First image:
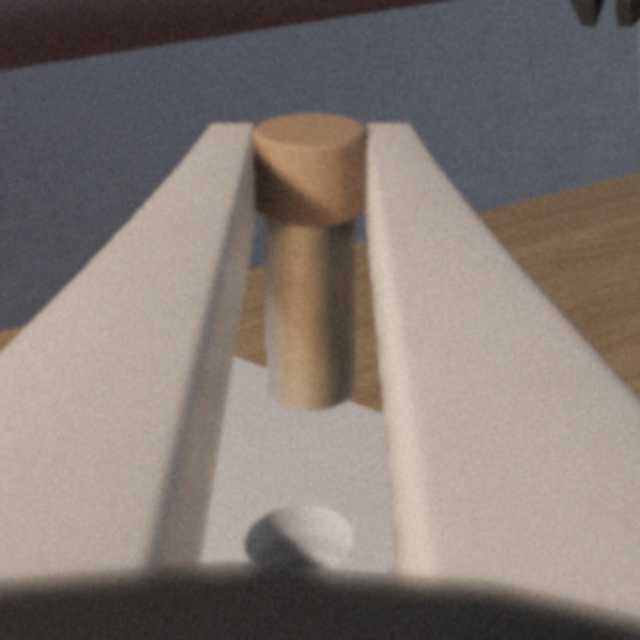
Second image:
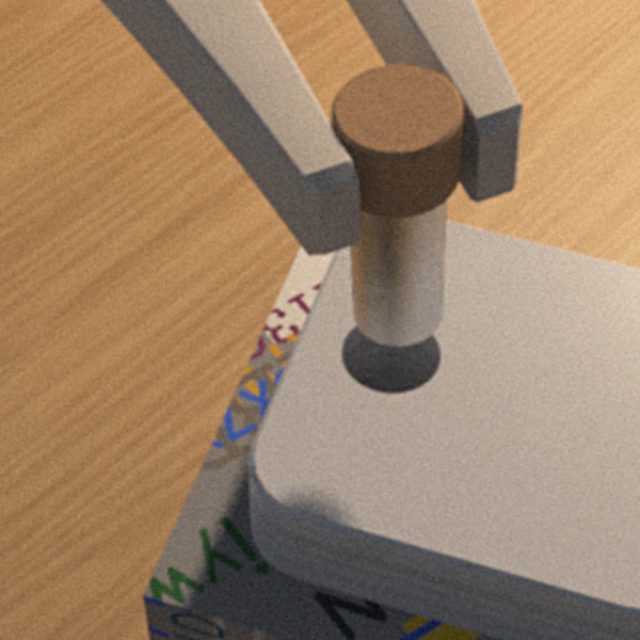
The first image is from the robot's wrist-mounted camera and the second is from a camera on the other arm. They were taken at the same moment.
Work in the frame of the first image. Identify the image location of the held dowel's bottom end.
[311, 386]
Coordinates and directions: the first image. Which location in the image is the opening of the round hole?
[298, 539]
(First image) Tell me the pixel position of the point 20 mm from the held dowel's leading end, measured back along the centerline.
[310, 256]
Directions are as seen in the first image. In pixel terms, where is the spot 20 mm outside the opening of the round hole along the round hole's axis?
[288, 408]
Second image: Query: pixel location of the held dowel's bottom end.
[398, 310]
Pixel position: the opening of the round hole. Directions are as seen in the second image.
[391, 353]
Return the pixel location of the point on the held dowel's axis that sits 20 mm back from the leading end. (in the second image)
[397, 213]
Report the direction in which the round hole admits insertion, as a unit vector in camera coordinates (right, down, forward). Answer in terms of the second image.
[0.00, 0.54, 0.84]
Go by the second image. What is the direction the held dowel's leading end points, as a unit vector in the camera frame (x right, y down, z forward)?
[0.06, 0.53, 0.85]
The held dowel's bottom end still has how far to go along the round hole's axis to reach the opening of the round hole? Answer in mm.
19.3 mm
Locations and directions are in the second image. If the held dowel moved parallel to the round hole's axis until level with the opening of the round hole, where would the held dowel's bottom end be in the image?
[390, 392]
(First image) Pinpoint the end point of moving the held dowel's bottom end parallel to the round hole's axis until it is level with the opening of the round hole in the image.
[319, 507]
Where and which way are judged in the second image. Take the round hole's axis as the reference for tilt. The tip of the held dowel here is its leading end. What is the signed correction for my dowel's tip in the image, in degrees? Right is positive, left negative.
-3.6°
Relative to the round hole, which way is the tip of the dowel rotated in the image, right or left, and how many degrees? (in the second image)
Right, 3.6 degrees
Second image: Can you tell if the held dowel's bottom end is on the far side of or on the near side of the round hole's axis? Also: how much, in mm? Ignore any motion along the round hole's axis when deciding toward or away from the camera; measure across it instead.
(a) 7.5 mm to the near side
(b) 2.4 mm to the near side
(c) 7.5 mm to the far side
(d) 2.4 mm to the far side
a
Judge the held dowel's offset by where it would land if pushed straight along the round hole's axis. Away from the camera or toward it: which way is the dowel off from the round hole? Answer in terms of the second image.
toward
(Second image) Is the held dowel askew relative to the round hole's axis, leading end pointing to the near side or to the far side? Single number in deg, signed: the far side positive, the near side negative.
1.3
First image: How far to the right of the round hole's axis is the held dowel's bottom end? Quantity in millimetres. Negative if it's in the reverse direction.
3.4
